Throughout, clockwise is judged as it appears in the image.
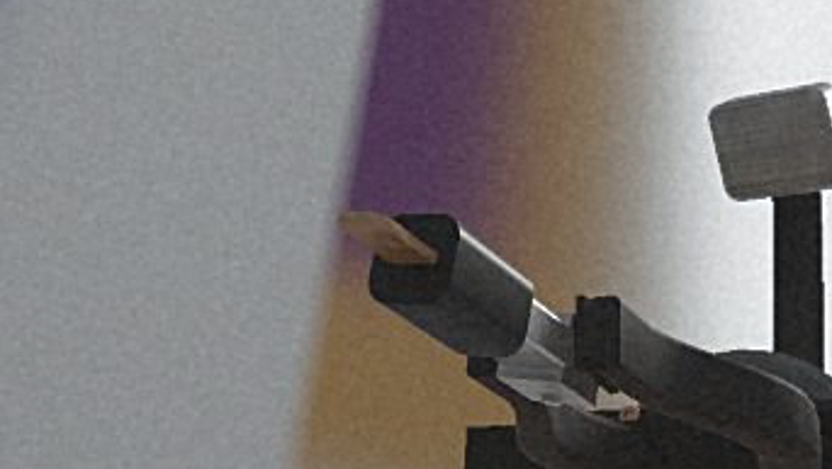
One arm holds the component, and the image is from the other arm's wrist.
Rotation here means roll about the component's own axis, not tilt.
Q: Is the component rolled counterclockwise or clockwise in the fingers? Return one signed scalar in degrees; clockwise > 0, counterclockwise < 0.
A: 8
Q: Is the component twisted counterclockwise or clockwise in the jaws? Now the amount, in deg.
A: 8° clockwise
